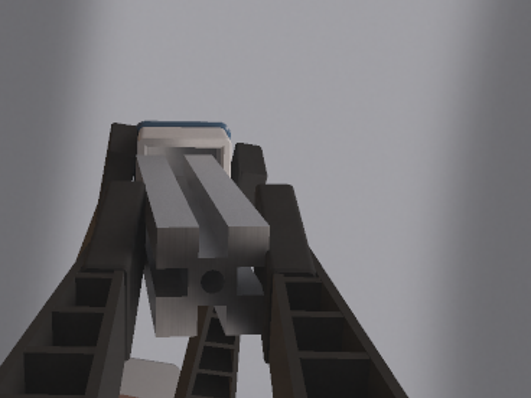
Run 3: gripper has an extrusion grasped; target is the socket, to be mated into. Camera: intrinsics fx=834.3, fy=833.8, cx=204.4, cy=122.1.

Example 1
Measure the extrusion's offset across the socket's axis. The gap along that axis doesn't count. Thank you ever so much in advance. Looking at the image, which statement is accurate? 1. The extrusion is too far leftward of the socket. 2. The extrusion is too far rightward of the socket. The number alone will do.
1
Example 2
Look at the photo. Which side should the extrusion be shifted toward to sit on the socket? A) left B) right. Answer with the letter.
B
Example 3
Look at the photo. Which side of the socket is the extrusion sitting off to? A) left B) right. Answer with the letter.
A
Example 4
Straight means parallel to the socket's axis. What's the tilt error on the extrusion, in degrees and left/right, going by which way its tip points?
5° left
